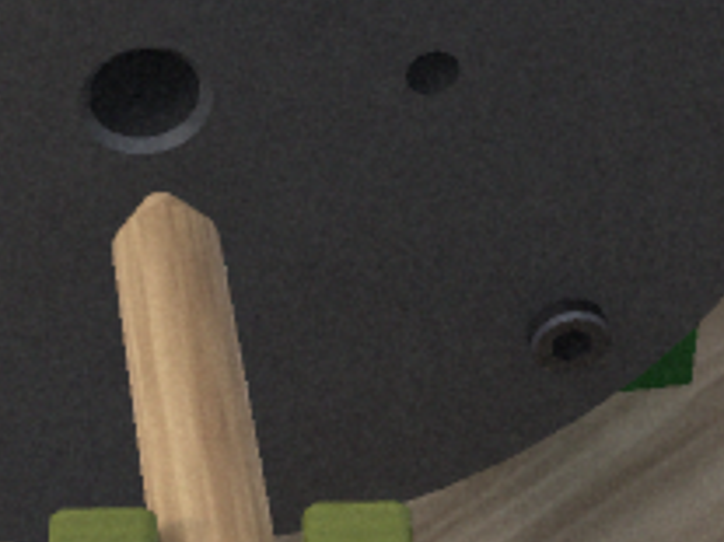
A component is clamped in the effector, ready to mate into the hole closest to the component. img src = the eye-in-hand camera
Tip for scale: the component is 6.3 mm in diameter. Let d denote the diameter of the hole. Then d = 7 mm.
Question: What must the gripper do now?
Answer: It's lined up and straight, so slide it straight in.
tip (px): (159, 205)
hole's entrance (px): (145, 101)
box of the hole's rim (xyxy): [89, 56, 200, 145]
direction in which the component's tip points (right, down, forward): [-0.13, -0.64, 0.76]
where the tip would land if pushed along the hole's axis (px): (142, 102)
